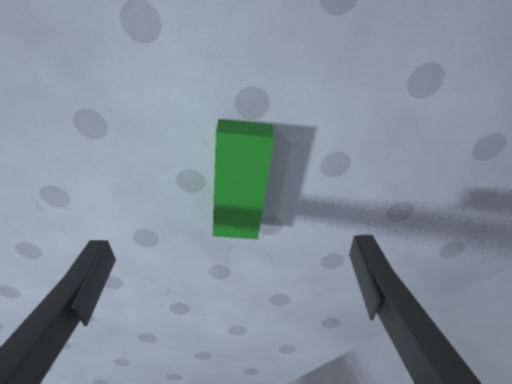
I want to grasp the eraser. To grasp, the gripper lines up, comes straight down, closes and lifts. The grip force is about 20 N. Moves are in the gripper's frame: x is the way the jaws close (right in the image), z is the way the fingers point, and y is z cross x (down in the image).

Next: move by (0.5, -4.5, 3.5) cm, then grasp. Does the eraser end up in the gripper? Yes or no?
No
